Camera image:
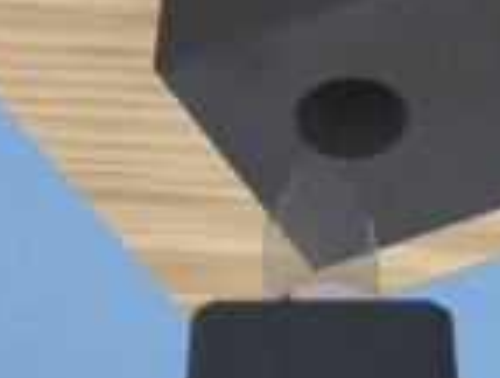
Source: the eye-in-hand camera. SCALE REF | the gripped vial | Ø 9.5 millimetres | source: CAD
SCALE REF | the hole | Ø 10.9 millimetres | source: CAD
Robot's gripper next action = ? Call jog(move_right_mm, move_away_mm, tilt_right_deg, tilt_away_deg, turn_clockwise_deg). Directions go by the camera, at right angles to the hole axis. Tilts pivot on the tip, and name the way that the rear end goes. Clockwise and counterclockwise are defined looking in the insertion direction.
jog(3.4, 0.8, -3, 9, 0)
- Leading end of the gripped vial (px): (314, 166)
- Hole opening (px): (351, 119)
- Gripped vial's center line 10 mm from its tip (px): (319, 248)
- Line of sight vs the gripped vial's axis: 41°
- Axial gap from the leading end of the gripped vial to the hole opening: 6.1 mm
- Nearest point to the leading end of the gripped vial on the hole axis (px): (352, 172)
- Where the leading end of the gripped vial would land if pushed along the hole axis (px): (314, 113)
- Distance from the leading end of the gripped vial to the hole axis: 3.5 mm
